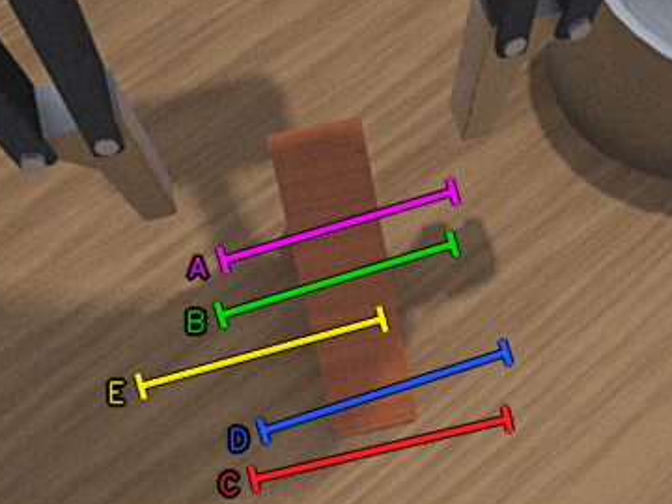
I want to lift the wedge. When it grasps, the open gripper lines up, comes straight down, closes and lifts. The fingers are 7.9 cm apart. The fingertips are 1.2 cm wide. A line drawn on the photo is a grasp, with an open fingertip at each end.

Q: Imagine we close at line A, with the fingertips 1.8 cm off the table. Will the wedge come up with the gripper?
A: Yes.
